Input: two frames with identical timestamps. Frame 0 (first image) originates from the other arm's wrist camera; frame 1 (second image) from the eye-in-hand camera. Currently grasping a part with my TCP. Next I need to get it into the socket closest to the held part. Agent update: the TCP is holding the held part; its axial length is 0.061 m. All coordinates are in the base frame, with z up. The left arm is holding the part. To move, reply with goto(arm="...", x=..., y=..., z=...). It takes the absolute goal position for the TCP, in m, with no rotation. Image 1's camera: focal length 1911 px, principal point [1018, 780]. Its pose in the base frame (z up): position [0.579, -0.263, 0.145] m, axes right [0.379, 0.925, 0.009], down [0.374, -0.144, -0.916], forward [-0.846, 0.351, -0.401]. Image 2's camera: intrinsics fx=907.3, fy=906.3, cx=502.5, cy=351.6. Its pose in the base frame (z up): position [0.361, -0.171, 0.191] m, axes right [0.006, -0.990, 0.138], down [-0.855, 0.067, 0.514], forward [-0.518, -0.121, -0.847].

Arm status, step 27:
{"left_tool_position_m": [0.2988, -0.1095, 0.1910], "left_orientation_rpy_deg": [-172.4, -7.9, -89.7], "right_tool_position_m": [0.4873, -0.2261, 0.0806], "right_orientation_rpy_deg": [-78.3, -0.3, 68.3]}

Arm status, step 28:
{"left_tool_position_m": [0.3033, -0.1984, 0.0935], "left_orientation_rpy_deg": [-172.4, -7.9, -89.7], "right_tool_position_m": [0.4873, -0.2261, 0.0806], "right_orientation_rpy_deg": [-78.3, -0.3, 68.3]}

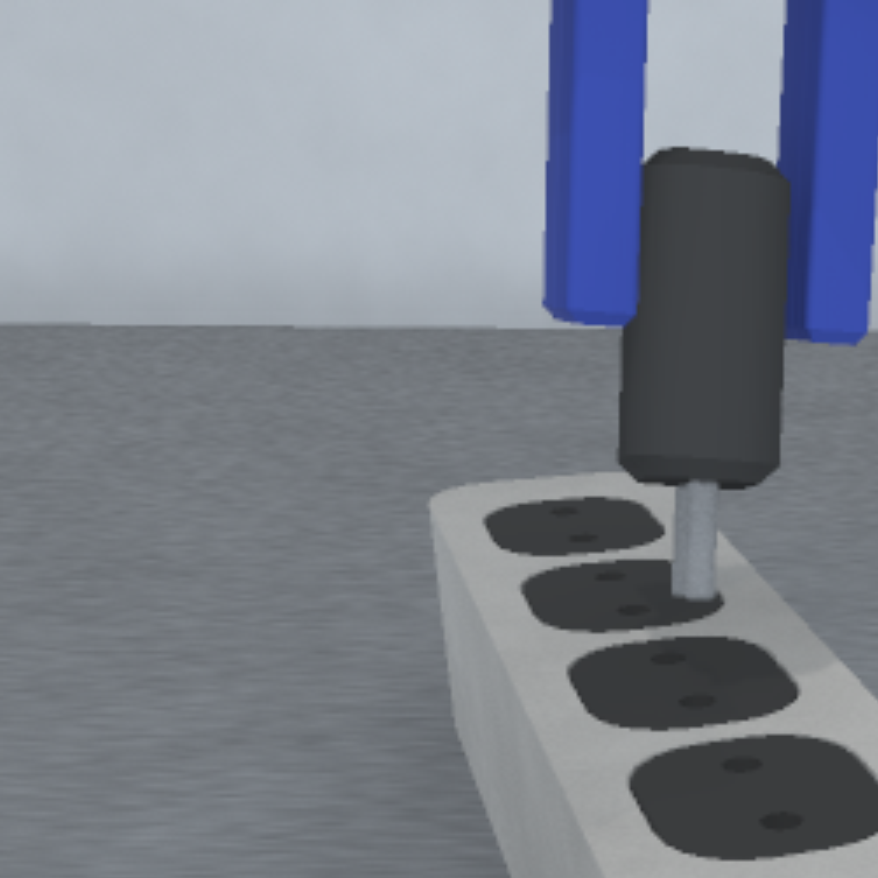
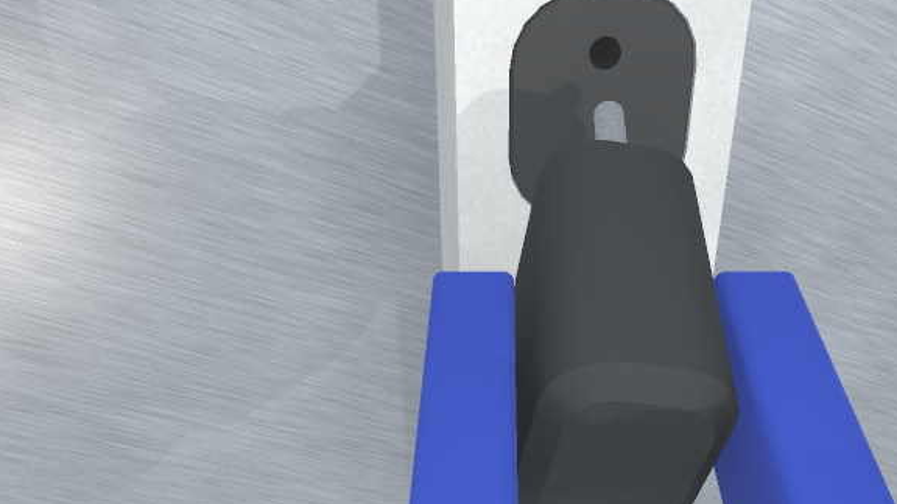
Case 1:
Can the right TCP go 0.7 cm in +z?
goto(arm="right", x=0.4873, y=-0.2261, z=0.0876)
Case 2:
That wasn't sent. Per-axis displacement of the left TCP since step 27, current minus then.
[0.0045, -0.0889, -0.0975]
